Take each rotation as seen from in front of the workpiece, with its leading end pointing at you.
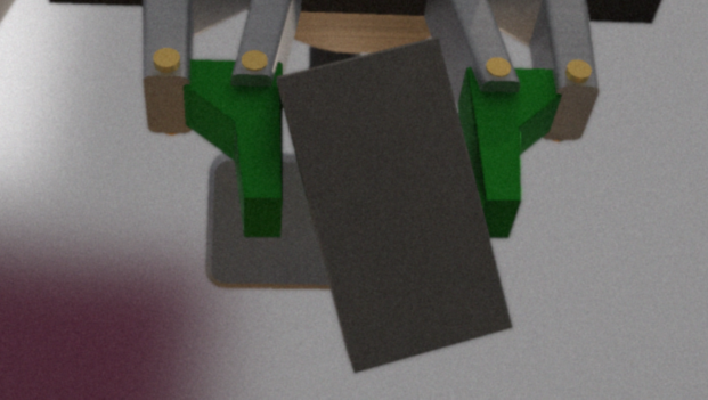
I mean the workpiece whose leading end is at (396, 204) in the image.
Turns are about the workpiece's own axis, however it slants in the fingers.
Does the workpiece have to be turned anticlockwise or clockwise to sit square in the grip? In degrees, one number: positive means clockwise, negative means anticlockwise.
+16

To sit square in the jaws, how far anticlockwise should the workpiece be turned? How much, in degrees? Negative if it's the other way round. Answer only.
-16

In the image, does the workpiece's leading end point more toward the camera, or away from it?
Toward
